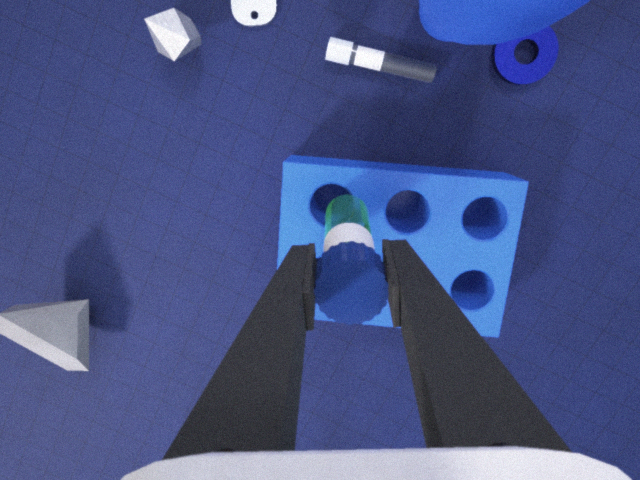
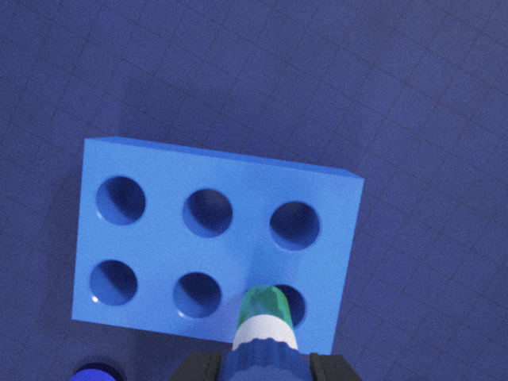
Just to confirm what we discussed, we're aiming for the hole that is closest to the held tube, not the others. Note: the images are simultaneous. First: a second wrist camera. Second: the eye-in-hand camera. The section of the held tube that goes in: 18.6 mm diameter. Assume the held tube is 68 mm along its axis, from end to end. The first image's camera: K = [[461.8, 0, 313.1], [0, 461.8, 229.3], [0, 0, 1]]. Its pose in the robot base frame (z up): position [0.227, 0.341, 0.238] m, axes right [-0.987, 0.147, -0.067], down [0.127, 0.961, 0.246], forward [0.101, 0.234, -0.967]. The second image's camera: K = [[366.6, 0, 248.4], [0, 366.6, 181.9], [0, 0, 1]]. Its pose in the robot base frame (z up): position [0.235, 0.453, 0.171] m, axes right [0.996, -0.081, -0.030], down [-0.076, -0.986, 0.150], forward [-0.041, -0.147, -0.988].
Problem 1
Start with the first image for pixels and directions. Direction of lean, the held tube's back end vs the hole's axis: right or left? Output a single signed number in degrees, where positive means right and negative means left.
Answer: 1

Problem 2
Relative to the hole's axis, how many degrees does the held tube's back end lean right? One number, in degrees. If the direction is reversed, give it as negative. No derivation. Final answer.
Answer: 1

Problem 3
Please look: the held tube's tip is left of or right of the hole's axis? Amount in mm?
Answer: right, 6.9 mm

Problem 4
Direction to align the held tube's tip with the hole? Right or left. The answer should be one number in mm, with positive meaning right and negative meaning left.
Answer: -6.9

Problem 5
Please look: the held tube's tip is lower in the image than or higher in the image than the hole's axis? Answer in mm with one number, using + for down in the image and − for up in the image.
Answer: 2.6

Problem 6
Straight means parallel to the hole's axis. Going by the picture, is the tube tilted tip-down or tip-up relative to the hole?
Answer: tip-up

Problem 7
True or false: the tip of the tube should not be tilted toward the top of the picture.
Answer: True
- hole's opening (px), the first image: (331, 205)
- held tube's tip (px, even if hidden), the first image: (346, 213)
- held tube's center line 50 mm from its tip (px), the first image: (349, 265)
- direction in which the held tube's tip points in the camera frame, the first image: [0.05, -0.39, 0.92]
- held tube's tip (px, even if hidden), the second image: (264, 307)
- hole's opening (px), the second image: (281, 309)
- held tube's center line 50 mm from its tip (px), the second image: (265, 375)
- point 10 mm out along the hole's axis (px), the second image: (282, 322)
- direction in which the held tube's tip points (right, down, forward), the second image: [0.04, 0.00, 1.00]
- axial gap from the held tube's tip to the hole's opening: 4.9 mm
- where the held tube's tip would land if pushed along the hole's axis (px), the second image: (264, 301)
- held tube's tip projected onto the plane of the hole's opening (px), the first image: (346, 211)
